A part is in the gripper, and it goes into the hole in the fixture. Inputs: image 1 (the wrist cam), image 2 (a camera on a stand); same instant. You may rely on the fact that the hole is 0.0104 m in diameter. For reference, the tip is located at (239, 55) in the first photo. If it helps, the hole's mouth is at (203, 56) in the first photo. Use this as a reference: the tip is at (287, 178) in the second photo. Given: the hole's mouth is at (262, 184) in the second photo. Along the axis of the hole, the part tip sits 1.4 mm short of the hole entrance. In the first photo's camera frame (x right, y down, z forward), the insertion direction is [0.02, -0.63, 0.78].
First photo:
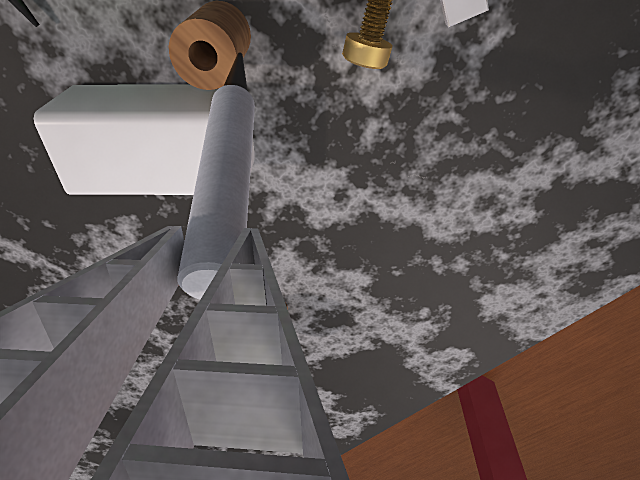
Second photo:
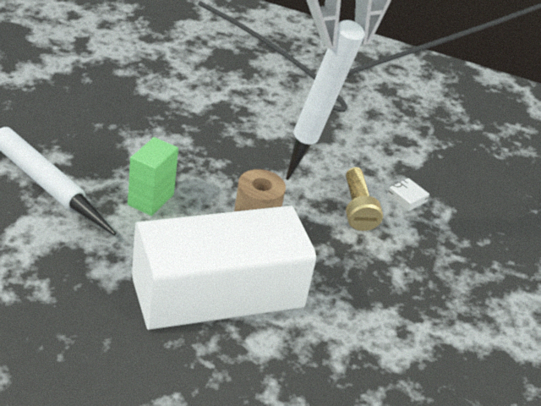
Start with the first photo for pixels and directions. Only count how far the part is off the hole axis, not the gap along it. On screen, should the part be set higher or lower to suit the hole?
lower

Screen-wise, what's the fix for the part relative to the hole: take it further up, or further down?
Take it further down on the screen.

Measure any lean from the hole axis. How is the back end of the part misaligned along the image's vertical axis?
Tilted down

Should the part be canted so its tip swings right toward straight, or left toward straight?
Right

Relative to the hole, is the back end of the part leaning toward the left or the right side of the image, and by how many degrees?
Toward the right side, 5 degrees

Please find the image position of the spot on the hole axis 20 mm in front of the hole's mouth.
(188, 73)

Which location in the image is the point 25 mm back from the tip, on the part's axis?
(235, 91)

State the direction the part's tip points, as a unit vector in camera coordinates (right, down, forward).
[-0.07, -0.75, 0.66]

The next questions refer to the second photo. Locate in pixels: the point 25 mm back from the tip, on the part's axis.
(301, 145)

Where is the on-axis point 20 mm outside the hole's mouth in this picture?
(267, 153)

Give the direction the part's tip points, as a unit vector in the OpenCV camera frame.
[-0.27, 0.65, 0.71]

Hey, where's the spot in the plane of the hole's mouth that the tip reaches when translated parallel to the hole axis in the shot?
(286, 181)

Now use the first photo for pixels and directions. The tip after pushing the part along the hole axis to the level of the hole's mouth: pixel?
(240, 53)
